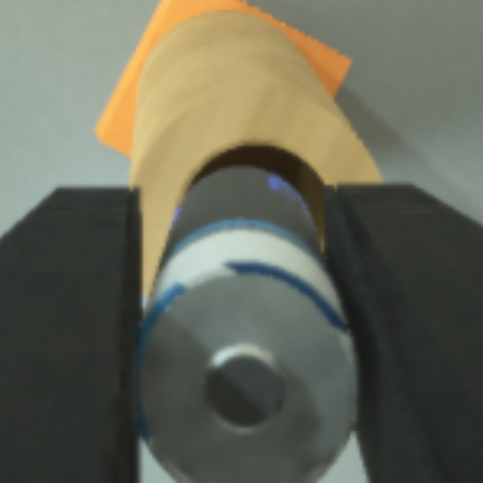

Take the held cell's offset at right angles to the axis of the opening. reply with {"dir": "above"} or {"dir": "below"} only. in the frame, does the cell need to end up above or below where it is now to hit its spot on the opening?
{"dir": "below"}
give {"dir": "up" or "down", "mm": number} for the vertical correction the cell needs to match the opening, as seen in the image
{"dir": "down", "mm": 1.1}
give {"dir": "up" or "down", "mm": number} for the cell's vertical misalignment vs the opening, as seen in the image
{"dir": "up", "mm": 1.1}
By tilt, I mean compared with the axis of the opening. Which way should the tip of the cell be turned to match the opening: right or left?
Left
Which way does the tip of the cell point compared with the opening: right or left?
Right
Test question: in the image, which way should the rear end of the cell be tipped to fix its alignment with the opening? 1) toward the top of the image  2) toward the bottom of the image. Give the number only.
2
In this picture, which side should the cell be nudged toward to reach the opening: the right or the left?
It should be nudged toward the right.
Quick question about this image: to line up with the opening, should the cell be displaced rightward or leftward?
It should be displaced rightward.
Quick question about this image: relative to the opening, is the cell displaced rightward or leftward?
It's displaced leftward.
